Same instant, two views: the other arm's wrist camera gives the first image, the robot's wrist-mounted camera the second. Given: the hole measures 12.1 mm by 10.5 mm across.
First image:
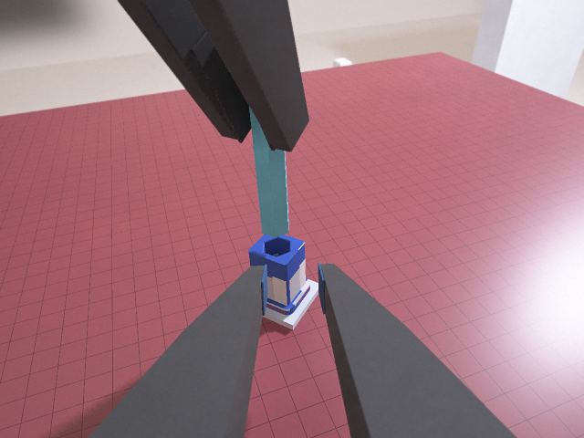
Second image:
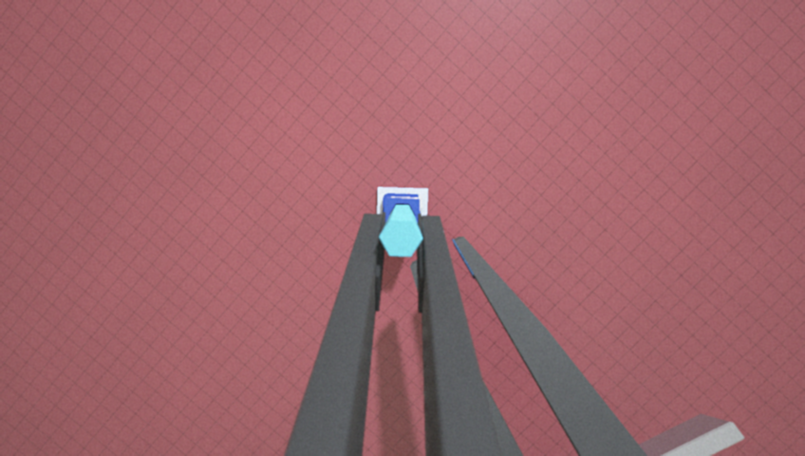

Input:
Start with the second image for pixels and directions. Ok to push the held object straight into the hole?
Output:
Yes. It's lined up and straight, so slide it straight in.
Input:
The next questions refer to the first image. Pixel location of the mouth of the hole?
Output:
(276, 246)
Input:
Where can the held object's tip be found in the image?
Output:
(275, 228)
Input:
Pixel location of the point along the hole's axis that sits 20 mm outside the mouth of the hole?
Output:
(273, 205)
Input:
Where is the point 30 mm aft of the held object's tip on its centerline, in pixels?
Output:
(270, 160)
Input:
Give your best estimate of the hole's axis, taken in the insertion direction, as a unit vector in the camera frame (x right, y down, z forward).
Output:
[0.03, 0.80, 0.59]
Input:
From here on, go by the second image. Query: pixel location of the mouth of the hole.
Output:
(402, 214)
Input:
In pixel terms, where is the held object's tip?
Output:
(402, 216)
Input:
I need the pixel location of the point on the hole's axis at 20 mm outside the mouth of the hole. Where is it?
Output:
(401, 218)
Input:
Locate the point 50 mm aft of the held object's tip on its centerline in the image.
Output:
(401, 227)
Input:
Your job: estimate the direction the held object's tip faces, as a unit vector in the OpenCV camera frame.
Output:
[0.03, -0.10, 0.99]
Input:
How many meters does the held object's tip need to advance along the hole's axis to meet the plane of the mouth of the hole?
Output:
0.009 m
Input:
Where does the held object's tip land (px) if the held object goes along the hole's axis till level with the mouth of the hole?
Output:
(402, 214)
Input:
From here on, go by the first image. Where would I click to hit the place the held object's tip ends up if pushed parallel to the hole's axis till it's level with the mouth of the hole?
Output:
(276, 246)
